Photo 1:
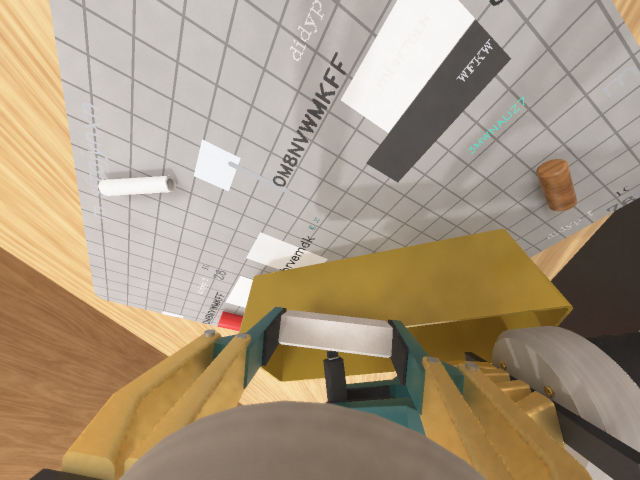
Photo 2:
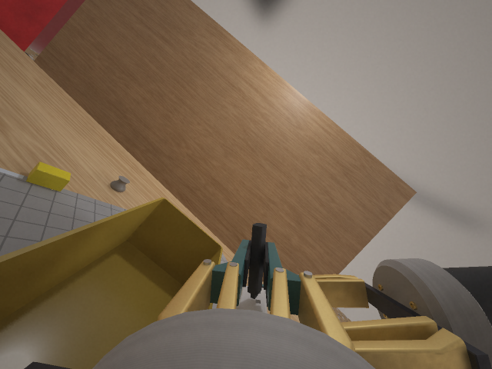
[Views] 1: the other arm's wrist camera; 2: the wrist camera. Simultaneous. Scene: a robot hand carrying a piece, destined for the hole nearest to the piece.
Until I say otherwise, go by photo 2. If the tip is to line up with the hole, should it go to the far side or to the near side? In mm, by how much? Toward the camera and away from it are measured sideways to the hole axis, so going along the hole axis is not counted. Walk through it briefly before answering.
Photo 2: tip at (254, 296), hole at (258, 301)
Photo 1: tip at (332, 351), hole at (333, 348)
Let g be the gap along the axis, d the offset away from photo 2's camera, and s the offset to the right in photo 2
s ≈ -3.5 mm
In photo 2 it looks 3.0 mm out along the axis: 0.93 g + 0.37 d = 3.0
In photo 1 it looks -0.6 mm across the axis (right is positive): -1.0 d + 0.01 s = -0.6
Solving: g = 3.0 mm, d = 0.6 mm
Final answer: near side, 0.6 mm

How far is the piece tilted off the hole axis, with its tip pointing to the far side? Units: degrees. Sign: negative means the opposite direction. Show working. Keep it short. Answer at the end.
If it were straight, the piece would be seen about 69° from end-on
It's seen about 57° from end-on
Its tail end leans 69 - 57 = 12° to the near side, so its tip points to the far side
Final answer: 12

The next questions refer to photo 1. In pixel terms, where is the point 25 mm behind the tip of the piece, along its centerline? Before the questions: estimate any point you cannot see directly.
(337, 393)

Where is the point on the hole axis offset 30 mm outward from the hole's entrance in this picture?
(329, 400)

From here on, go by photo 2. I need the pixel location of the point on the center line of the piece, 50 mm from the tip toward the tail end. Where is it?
(258, 236)

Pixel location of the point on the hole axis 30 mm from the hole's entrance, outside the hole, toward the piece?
(261, 262)

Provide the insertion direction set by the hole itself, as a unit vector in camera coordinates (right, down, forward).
[-0.10, 0.98, -0.19]

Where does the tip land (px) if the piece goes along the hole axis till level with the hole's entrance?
(253, 300)

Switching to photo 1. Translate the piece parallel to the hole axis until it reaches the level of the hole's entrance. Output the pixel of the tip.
(332, 346)
